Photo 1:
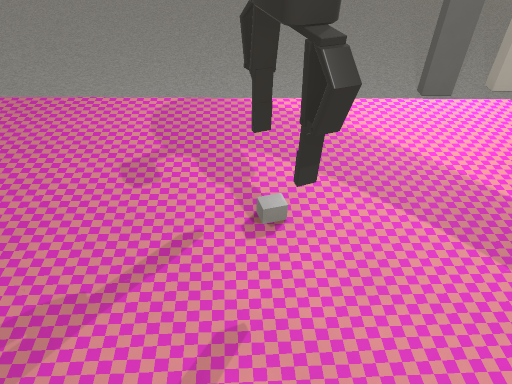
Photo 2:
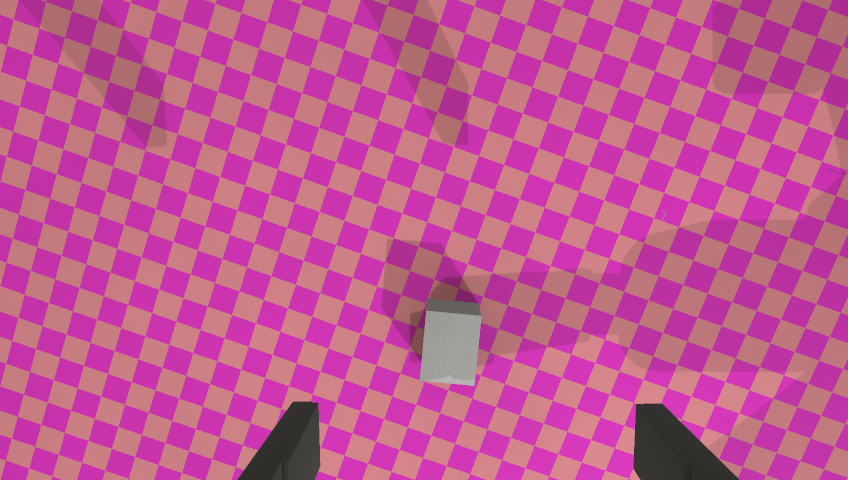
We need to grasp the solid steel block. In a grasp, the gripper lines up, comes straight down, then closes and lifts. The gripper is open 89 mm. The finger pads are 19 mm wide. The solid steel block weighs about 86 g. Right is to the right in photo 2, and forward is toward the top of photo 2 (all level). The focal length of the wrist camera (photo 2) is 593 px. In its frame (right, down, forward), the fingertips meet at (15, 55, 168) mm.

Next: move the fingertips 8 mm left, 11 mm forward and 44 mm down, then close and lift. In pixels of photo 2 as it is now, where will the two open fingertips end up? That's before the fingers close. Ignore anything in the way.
(321, 348) and (572, 349)

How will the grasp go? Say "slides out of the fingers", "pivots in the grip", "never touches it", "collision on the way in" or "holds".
never touches it

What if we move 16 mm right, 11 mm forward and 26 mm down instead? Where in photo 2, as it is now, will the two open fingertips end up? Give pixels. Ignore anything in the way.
(384, 365) and (659, 366)

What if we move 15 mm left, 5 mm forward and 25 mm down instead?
(288, 383) and (563, 385)
